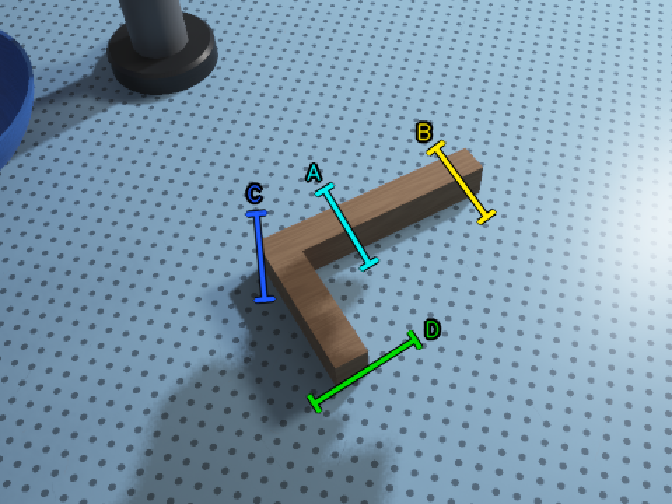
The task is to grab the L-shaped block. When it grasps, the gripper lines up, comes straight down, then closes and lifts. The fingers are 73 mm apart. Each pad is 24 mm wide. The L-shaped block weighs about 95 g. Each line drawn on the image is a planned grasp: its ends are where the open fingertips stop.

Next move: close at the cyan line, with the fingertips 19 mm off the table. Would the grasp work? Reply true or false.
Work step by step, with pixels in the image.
Open fingertips: (324, 189) and (369, 264)
Way in: clear.
The fingers overlap it by 8 mm from their tips.
Width at the pads: 23 mm
Once gripped, the pads press on it head-on.
Weight: about 95 g
Center of mass: (356, 248), 19 mm horizontally from the middle of where it's gripped
The pads can hold that.
Answer: true
